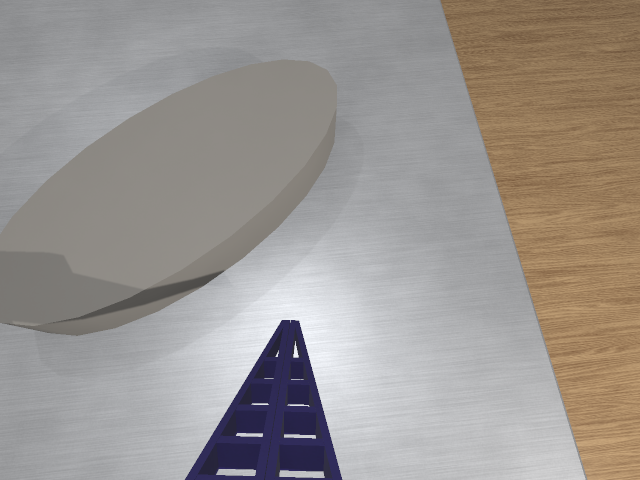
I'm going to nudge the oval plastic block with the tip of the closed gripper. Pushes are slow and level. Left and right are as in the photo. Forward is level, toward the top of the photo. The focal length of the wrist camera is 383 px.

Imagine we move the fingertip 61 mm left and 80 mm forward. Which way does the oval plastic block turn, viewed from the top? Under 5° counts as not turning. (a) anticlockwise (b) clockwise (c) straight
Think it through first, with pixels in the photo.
The push goes from (290, 326) to (175, 169).
In the photo, it goes mostly up.
The center of mass is at (186, 189). Projected to the push's height, it's at (180, 179).
The push's line passes through the center of mass.
Pushing up, through the center of mass, slides it with almost no turn.
Answer: c
